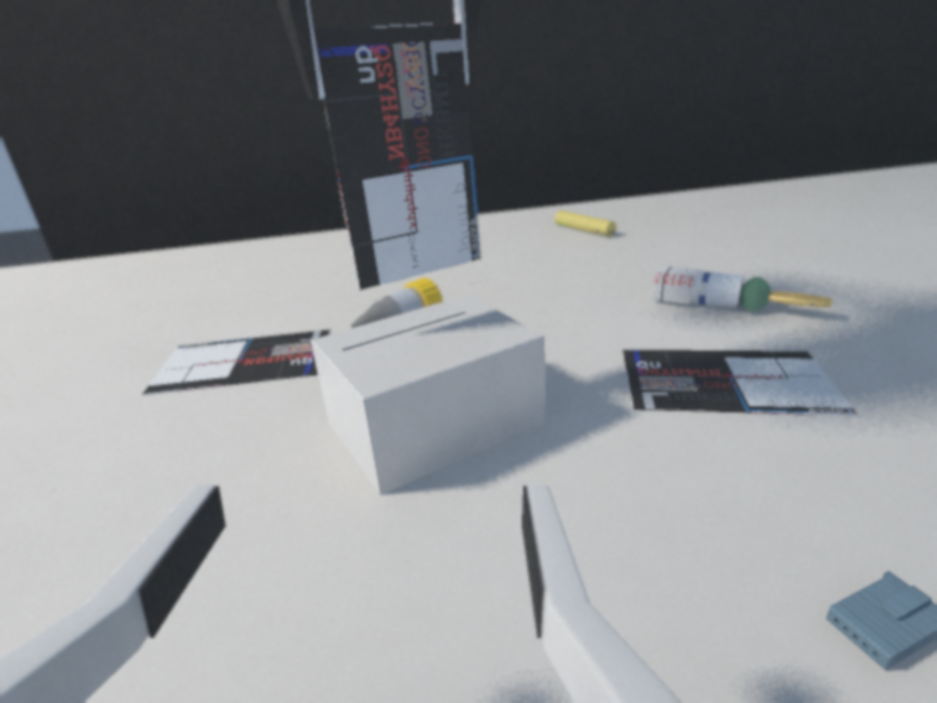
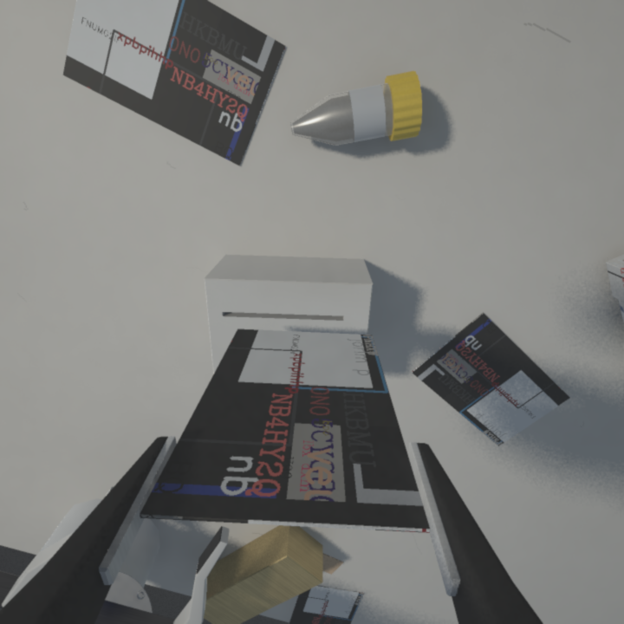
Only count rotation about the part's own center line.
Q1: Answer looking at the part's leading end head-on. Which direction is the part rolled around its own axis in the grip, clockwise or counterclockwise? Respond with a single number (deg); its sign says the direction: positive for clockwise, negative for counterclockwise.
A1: -2
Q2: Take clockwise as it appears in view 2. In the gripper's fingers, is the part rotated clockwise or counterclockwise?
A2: Clockwise
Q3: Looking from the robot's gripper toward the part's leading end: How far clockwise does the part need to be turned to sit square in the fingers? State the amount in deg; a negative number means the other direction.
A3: -2
